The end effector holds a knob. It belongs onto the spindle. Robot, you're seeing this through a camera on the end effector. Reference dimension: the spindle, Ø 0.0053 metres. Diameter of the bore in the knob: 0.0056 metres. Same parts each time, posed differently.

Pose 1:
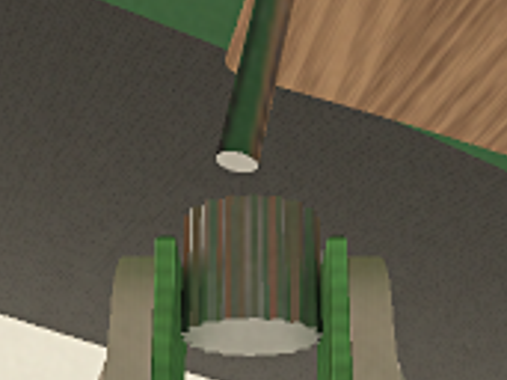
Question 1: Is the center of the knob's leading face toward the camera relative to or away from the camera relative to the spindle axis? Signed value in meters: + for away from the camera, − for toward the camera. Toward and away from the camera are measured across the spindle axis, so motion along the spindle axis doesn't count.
-0.002

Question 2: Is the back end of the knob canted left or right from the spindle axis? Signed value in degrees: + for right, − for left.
+11
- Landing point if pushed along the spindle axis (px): (264, 162)
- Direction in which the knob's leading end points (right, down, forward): [0.00, -0.94, 0.35]
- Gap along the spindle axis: 0.008 m

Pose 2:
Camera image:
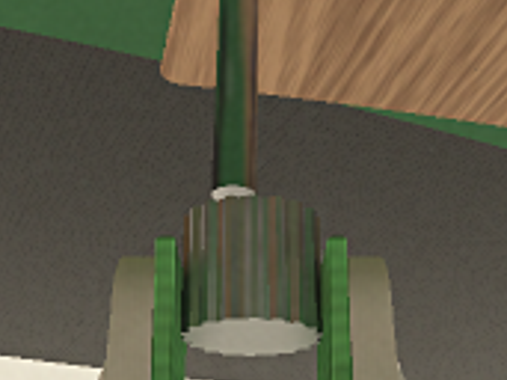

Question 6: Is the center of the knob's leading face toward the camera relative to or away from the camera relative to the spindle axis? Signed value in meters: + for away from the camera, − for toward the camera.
-0.001

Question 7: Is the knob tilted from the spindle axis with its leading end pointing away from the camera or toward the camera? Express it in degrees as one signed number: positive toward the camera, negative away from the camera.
-1

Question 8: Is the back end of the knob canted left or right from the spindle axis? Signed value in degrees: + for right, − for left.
+1
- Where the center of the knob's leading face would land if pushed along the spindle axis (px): (252, 193)
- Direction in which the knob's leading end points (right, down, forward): [0.00, -0.94, 0.35]
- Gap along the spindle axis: 0.004 m

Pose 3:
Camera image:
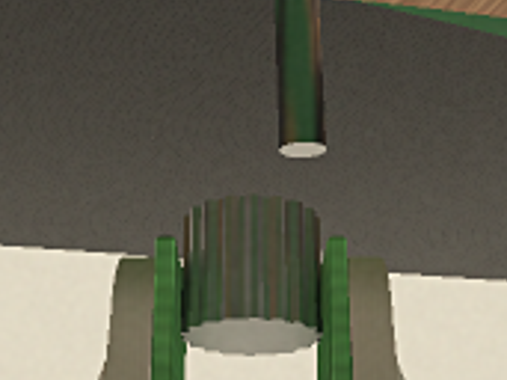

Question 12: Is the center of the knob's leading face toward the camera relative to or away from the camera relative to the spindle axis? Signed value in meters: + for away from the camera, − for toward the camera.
+0.006

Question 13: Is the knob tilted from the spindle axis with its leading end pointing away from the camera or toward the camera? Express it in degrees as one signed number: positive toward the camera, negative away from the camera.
-9

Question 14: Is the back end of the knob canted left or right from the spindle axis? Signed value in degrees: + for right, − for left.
-1
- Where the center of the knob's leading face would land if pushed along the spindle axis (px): (250, 167)
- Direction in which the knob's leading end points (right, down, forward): [0.00, -0.94, 0.35]
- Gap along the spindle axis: 0.007 m

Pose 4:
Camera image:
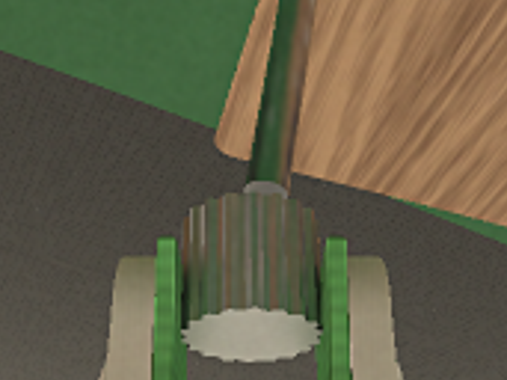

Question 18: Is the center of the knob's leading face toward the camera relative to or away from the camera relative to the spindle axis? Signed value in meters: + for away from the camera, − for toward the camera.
+0.001

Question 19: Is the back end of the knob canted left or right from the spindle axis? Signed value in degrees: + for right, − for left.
+9
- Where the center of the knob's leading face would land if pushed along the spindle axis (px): (256, 195)
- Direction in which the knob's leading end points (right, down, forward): [0.00, -0.89, 0.45]
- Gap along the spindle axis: 0.004 m

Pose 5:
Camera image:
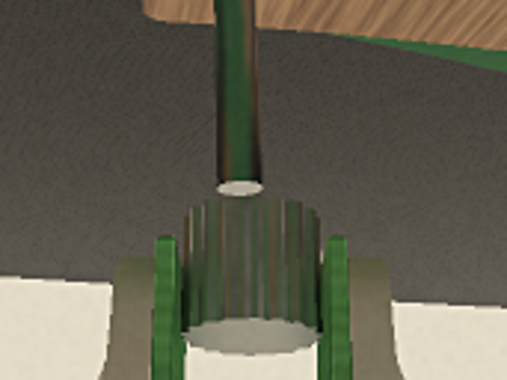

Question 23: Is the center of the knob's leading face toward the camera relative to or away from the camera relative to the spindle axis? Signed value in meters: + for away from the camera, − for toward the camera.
+0.001

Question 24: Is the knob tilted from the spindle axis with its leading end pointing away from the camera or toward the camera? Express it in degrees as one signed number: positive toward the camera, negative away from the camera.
-7

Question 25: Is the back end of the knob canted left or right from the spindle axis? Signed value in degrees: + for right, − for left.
-2
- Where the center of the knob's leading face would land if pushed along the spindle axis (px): (250, 192)
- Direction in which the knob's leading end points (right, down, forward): [0.00, -0.94, 0.35]
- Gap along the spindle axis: 0.004 m

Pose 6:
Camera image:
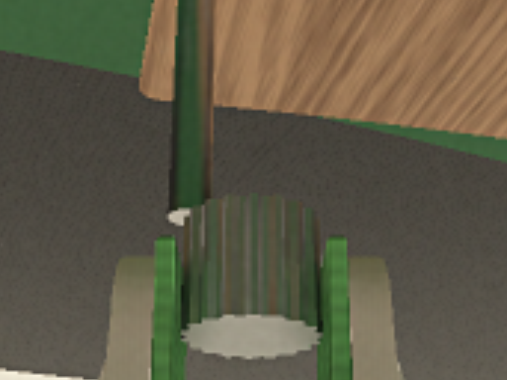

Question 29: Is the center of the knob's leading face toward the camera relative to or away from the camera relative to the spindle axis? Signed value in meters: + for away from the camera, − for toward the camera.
-0.004

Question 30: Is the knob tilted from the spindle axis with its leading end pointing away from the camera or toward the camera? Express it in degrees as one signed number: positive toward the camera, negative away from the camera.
-2

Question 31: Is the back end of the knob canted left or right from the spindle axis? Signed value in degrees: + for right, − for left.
0
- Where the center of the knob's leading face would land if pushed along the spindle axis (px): (251, 206)
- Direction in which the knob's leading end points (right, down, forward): [0.01, -0.92, 0.39]
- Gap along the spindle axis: 0.002 m

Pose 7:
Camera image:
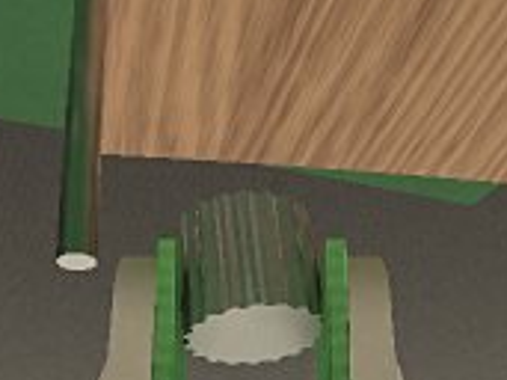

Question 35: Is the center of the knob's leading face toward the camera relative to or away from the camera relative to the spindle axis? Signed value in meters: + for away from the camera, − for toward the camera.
-0.013

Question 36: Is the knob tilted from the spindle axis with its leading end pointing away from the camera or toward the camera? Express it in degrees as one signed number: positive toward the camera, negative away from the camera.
-6

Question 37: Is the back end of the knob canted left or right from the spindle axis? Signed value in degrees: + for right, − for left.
+3
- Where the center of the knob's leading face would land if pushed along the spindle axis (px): (242, 219)
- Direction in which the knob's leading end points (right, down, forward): [-0.10, -0.87, 0.49]
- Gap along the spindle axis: 0.001 m
